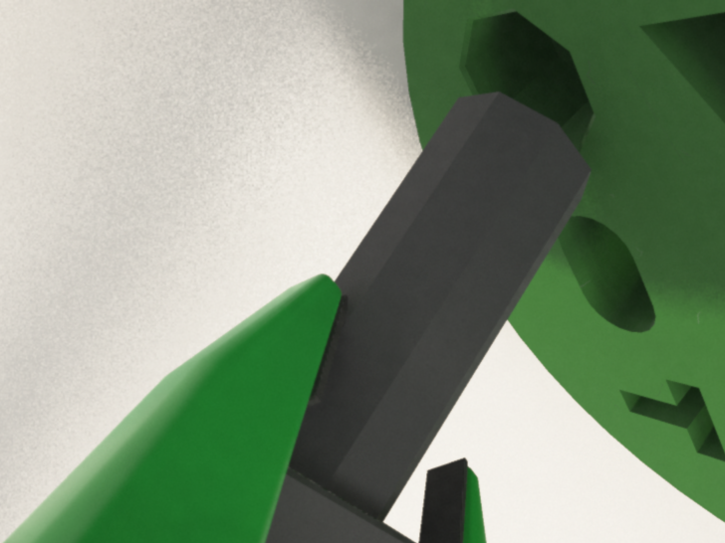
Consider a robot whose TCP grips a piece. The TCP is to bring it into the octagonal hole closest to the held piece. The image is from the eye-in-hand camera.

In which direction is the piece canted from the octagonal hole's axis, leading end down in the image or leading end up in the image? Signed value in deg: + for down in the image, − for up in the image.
-12
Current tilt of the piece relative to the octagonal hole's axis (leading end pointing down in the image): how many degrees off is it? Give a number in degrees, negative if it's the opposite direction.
-12
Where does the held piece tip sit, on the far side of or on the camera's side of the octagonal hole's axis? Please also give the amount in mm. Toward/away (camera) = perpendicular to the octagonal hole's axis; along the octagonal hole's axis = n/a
Far side, 1.4 mm
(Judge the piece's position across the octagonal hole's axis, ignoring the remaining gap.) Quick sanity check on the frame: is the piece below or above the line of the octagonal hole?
Below
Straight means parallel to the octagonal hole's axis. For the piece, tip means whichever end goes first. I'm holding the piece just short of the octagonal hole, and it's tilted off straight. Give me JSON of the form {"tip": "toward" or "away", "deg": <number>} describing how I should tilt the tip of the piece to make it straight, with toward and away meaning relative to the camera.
{"tip": "away", "deg": 6}
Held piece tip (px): (521, 149)
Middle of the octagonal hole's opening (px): (523, 90)
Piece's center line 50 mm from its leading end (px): (403, 334)
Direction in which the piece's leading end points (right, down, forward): [0.51, -0.84, 0.21]
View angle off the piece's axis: 62 degrees
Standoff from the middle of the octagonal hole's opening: 9.5 mm
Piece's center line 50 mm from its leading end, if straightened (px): (369, 296)
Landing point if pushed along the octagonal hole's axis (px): (547, 125)
